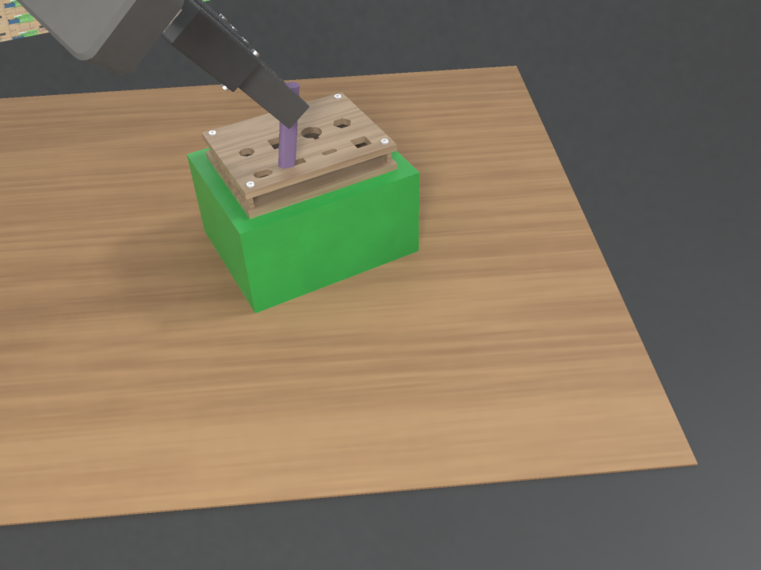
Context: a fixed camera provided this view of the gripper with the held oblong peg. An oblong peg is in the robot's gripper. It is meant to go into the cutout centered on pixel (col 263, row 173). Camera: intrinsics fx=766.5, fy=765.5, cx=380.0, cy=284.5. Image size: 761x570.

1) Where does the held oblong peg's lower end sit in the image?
(286, 164)

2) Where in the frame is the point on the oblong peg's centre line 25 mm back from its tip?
(288, 128)

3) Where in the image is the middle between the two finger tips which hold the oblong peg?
(292, 110)

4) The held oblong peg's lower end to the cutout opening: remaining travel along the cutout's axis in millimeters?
0.9 mm

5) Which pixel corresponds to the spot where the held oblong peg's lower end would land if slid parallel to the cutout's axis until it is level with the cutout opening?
(287, 166)

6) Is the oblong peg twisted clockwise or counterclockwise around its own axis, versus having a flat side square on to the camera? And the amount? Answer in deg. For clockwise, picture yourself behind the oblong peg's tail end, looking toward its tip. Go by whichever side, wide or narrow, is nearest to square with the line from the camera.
24 degrees counterclockwise

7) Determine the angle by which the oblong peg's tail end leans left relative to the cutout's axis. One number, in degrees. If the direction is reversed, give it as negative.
-8

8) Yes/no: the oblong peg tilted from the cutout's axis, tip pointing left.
yes

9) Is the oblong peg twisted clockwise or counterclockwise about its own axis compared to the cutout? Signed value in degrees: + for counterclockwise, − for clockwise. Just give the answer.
-1

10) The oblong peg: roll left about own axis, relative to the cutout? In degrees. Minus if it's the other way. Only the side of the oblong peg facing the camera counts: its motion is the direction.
1

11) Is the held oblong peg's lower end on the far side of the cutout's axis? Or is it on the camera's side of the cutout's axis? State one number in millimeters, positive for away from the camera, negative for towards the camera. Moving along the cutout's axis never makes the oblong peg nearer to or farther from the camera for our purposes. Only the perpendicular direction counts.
4.3

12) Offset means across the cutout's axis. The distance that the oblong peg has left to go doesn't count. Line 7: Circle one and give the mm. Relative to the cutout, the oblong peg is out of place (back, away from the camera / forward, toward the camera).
Back, away from the camera, 4.3 mm
